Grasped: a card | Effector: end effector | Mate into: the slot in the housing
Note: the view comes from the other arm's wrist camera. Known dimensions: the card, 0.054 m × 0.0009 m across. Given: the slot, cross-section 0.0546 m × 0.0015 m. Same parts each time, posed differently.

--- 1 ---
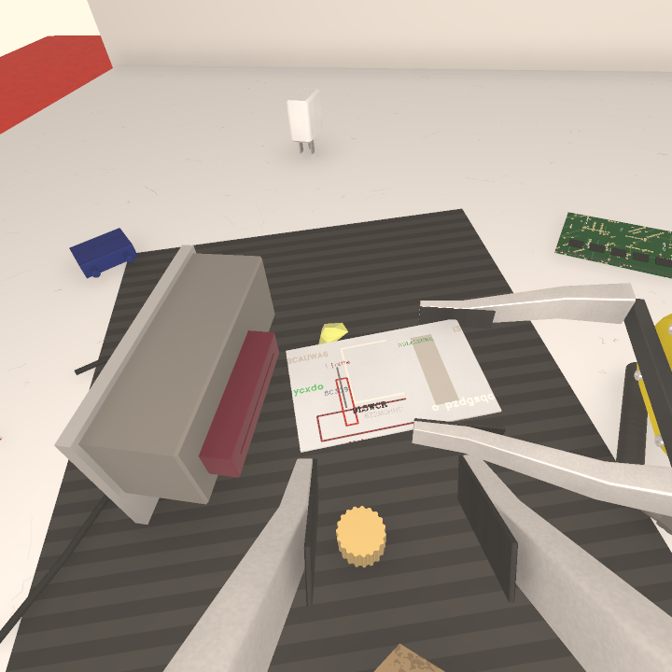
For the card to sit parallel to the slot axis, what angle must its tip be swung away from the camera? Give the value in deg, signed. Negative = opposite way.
10

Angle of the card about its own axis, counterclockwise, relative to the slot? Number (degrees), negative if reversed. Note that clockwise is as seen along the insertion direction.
3
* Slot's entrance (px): (258, 399)
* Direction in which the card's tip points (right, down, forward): [-0.98, 0.19, -0.05]

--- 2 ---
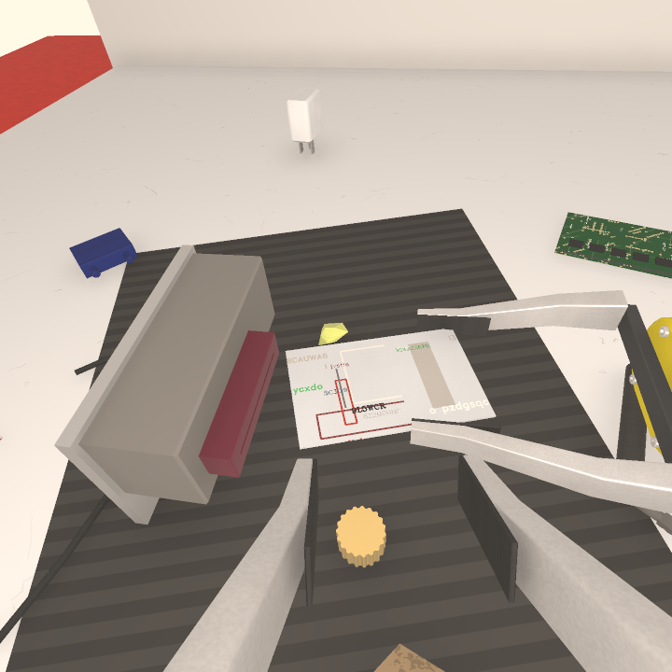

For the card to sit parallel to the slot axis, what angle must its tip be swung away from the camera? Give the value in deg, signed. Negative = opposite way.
14

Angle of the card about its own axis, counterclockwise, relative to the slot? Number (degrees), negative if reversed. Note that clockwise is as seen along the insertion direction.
0
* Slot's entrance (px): (258, 399)
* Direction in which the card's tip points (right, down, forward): [-0.98, 0.14, -0.12]

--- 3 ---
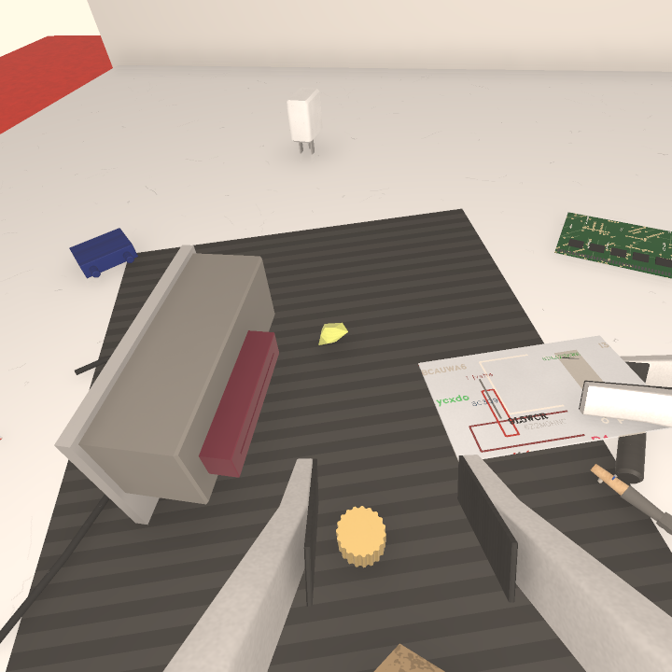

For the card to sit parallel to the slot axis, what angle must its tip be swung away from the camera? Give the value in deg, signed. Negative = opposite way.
10

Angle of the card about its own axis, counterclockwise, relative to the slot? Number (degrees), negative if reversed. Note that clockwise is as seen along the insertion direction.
-8
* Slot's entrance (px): (258, 399)
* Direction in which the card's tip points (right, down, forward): [-0.99, 0.15, -0.04]

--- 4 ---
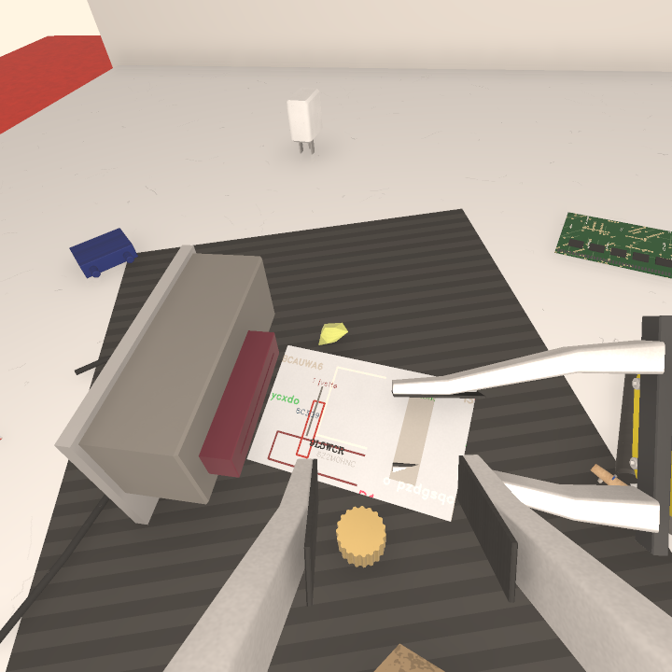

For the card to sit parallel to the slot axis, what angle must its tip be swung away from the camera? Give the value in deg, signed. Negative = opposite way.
-8

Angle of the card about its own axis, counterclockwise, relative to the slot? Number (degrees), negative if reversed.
19
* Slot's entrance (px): (258, 399)
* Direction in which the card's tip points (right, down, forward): [-0.93, -0.19, 0.31]

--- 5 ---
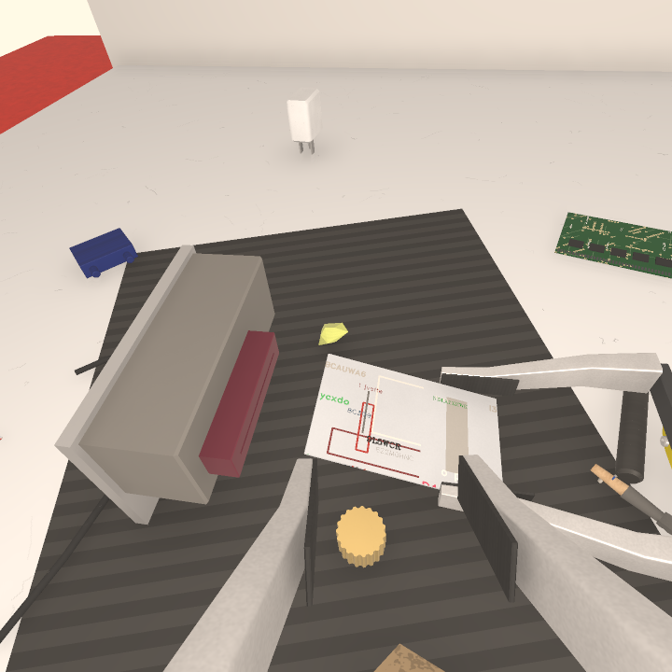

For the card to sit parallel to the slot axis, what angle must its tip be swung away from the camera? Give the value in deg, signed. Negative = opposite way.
13

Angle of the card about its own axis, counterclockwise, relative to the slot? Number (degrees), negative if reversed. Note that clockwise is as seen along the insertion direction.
0
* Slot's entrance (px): (258, 399)
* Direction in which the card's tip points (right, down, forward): [-0.96, -0.26, -0.03]
